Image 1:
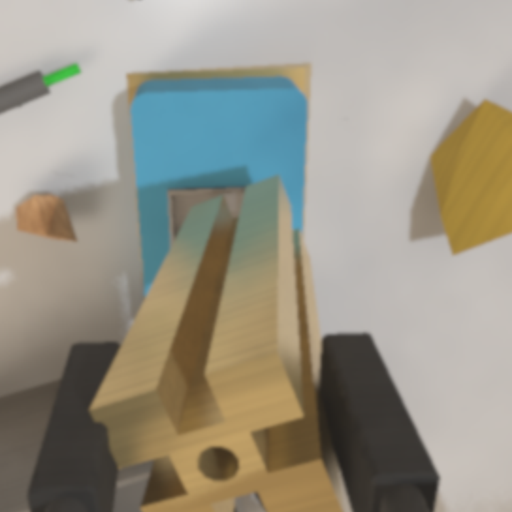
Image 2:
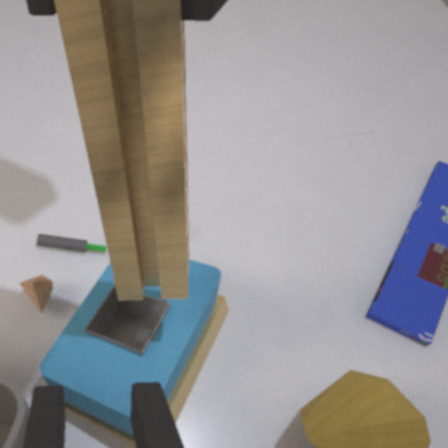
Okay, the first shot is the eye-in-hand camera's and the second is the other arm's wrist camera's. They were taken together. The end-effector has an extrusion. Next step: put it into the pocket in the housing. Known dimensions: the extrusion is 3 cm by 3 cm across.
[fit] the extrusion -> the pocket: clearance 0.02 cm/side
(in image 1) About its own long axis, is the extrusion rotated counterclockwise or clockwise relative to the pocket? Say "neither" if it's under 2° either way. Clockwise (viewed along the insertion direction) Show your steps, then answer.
Across its tip, its midline runs from [209, 247] to [294, 217]
Matched to the pocket, that would run from [205, 231] to [297, 232]
So it's rolled about 21° counterclockwise
Final answer: Counterclockwise
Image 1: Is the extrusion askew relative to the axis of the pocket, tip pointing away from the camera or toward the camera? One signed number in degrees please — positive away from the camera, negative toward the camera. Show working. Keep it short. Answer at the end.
Tip at [251, 232]
50 mm back along its center line: [243, 289]
If it were straight, that would be at [268, 307]
The difference has a component of 20.0 px toward the camera
At about 3.41 px/mm, that's 20.0 / 3.41 = 5.9 mm
Its rear end leans asin(5.9 / 50) = 7° that way, so its tip points away from the camera
Final answer: +7
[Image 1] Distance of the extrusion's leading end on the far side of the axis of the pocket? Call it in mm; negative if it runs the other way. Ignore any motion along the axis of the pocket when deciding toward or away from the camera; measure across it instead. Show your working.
Image 1: tip at [251, 232], pocket at [214, 232]
Image 2: tip at [155, 276], pocket at [127, 316]
Let g be the gap along the axis, d the offset away from image 1's camera, and s the offset to the right in image 1
s ≈ 12.4 mm
In image 1 it looks 1.2 mm out along the axis: 0.39 g + 0.92 d - 0.06 s = 1.2
In image 2 it looks 16.4 mm out along the axis: 0.59 g - 0.74 d - 0.34 s = 16.4
Solving: g = 24.5 mm, d = -8.3 mm
Final answer: -8.3
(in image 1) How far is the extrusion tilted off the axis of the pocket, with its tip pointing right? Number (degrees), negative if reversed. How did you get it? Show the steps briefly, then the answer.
Tip at [251, 232]
50 mm back along its center line: [243, 289]
If it were straight, that would be at [268, 307]
The difference has a component of 22.4 px left
At about 3.91 px/mm, that's 22.4 / 3.91 = 5.7 mm
Its rear end leans asin(5.7 / 50) = 7° that way, so its tip points right
Final answer: +7
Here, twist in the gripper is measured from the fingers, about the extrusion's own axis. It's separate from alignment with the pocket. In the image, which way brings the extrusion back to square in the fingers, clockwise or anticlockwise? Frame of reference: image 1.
clockwise
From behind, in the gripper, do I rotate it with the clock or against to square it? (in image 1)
with
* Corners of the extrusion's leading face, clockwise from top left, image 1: [191, 206], [278, 174], [310, 258], [225, 286]
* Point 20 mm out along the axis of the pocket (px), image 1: [217, 255]
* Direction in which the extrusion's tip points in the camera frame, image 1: [0.10, -0.35, 0.93]
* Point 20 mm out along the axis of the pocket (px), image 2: [124, 291]
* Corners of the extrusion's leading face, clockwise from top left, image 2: [126, 258], [189, 254], [188, 298], [118, 300]
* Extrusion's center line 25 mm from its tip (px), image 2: [149, 229]
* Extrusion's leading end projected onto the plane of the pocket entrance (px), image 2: [155, 309]
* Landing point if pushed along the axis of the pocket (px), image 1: [245, 206]
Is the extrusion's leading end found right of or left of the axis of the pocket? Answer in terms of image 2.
Right
